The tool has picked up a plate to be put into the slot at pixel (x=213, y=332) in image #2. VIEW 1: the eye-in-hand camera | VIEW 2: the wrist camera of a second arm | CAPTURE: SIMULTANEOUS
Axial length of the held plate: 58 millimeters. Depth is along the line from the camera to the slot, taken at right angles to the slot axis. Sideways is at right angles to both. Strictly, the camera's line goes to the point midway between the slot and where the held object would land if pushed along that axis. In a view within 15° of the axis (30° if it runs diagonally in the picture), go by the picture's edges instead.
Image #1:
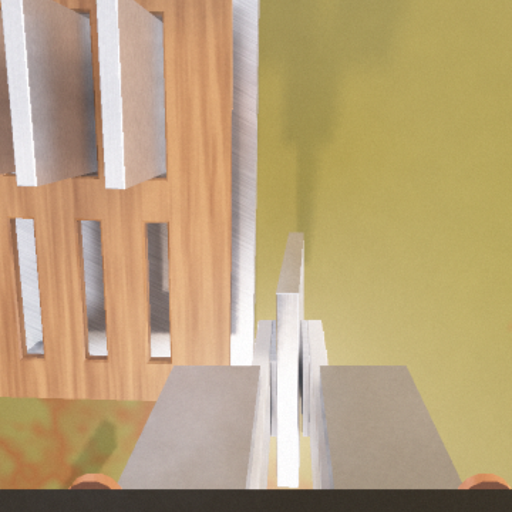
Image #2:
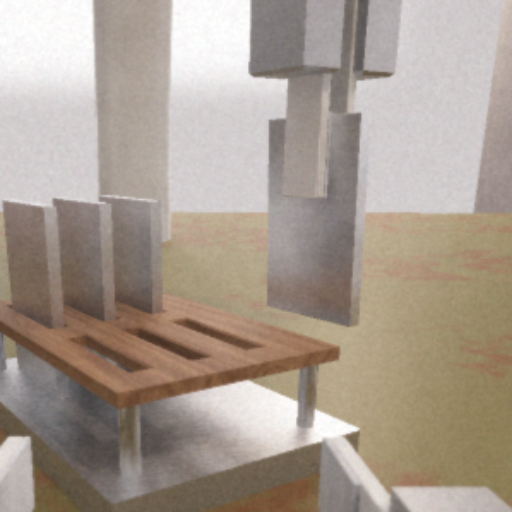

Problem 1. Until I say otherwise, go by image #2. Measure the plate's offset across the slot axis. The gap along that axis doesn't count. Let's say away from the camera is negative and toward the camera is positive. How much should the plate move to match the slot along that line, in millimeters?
+23 mm
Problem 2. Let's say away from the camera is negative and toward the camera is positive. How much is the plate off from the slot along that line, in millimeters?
-23 mm
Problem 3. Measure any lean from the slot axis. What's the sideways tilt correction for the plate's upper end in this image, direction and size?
Right, 2°
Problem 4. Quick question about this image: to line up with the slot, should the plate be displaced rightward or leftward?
It should be displaced leftward.
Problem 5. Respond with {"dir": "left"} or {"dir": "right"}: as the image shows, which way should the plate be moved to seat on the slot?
{"dir": "left"}
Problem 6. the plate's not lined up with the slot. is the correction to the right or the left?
to the left
